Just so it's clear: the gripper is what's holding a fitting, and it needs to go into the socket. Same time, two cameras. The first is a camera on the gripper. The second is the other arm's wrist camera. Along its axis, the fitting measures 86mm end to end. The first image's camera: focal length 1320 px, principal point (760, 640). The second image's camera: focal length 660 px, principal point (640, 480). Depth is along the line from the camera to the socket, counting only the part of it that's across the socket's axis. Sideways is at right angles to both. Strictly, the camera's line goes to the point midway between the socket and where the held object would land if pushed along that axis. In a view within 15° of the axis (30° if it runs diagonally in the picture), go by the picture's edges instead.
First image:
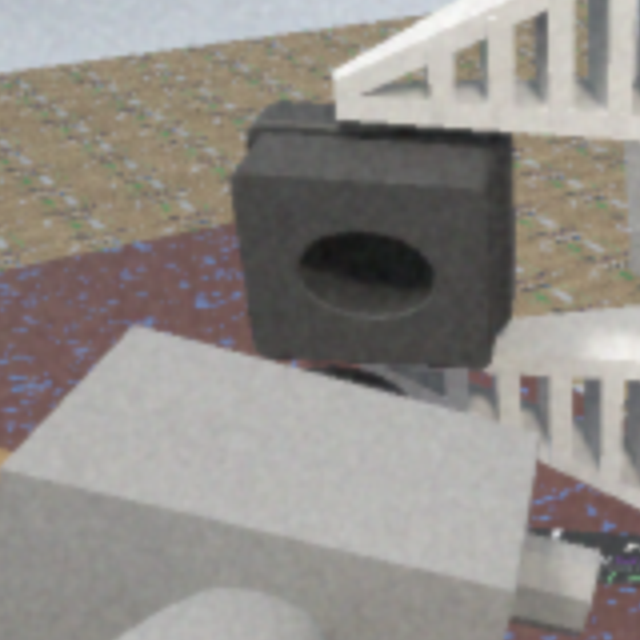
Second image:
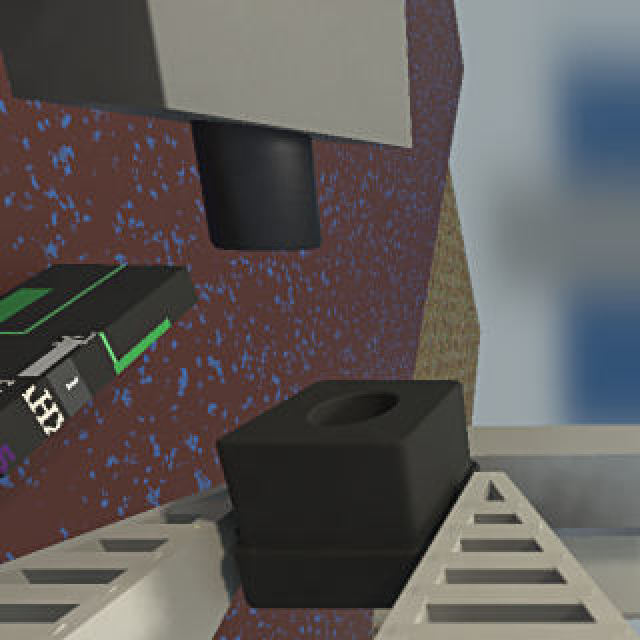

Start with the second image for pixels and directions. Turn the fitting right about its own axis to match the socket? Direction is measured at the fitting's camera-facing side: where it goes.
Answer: Yes
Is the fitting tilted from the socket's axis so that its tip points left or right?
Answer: Left
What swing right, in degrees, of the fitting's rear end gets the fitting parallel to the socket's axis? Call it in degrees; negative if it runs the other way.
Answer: -4.2
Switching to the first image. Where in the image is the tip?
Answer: (354, 406)
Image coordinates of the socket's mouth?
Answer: (366, 276)
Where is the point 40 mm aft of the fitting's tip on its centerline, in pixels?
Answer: (272, 582)
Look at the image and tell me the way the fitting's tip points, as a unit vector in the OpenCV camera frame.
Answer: [-0.07, -0.54, 0.84]
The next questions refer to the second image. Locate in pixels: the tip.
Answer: (270, 246)
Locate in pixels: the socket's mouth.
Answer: (354, 406)
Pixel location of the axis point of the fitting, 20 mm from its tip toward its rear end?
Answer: (246, 67)
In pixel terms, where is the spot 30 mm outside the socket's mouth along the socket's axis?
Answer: (314, 180)
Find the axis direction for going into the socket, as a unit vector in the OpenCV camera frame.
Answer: [0.00, 0.92, 0.40]
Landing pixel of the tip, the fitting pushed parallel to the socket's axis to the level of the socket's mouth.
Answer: (304, 410)
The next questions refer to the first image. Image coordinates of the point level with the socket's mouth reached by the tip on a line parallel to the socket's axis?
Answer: (383, 325)
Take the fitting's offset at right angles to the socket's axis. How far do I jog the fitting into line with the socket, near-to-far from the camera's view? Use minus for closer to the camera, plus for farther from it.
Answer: -5.4 mm
